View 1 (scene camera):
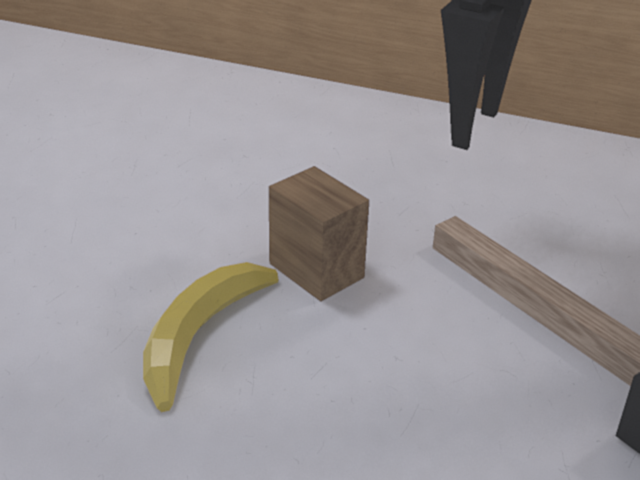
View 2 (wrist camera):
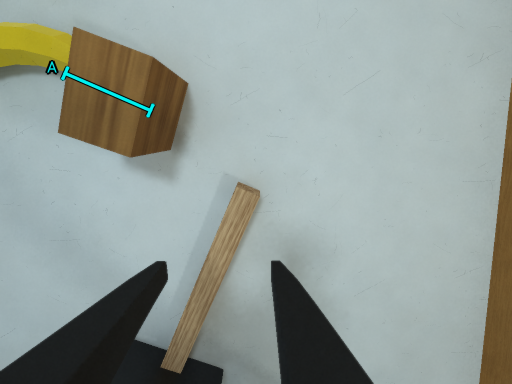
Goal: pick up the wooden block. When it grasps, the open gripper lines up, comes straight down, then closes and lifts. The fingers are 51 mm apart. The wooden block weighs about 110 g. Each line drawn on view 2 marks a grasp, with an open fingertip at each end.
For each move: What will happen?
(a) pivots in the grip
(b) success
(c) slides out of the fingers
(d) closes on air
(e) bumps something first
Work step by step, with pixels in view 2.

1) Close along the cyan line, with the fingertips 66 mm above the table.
Open fingertips: [65, 73] and [150, 110]
Way in: clear.
The fingers overlap it by 4 mm from their tips.
Width at the pads: 44 mm
Once gripped, the pads press on it head-on.
Weight: about 110 g
Center of mass: [134, 103], 3 mm horizontally from the middle of where it's gripped
The pads can hold that.
Answer: b
